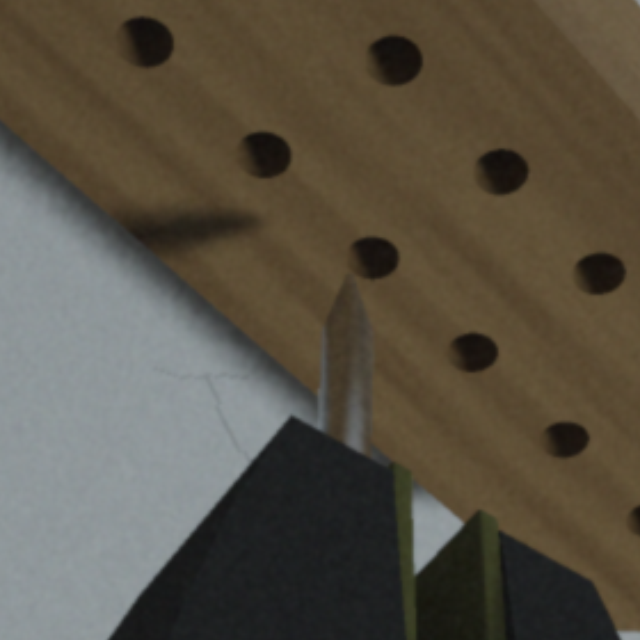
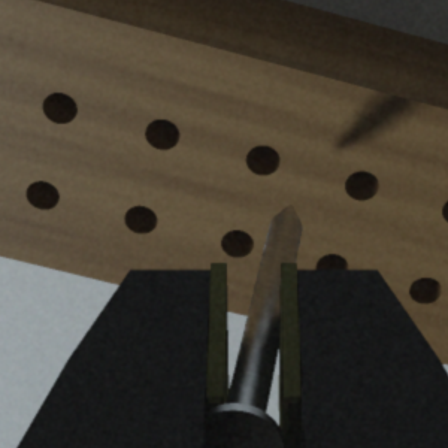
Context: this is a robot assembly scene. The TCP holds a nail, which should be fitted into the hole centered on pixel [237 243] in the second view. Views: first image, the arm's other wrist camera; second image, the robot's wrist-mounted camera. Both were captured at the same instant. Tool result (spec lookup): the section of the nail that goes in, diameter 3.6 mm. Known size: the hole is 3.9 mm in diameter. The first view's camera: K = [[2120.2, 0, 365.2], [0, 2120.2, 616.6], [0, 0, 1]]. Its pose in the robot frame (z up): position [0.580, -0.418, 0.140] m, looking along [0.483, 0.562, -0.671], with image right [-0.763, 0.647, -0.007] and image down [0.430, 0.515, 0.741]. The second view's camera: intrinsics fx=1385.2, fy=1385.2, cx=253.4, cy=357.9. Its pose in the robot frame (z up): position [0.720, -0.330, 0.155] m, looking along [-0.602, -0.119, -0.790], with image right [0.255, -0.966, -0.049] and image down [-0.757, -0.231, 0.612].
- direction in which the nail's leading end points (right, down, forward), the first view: [0.02, -0.82, 0.57]
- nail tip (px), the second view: [290, 206]
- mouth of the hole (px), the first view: [500, 172]

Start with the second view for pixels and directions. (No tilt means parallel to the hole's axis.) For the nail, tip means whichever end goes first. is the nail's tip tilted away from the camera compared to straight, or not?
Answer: yes

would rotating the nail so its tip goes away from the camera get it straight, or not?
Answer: no
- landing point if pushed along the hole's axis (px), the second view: [292, 176]
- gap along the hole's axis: 6 mm
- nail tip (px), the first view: [349, 276]
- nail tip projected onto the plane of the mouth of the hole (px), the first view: [350, 218]
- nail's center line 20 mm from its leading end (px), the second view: [271, 292]

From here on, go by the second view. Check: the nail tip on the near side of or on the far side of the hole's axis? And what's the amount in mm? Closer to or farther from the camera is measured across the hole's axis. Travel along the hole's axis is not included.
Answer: 10 mm to the near side

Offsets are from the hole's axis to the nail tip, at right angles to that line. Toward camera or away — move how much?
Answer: 10 mm away from the camera.
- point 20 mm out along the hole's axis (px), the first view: [512, 361]

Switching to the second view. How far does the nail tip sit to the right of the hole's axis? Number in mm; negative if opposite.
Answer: 6
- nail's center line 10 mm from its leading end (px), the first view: [346, 386]

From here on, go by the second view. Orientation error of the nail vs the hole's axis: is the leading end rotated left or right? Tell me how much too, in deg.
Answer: 4 deg right

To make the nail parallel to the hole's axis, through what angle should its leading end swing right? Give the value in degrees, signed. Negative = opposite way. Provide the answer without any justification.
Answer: -4

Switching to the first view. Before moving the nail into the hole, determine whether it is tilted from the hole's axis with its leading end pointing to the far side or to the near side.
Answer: near side

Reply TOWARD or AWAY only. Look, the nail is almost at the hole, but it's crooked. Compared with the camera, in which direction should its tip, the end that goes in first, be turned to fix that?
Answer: AWAY
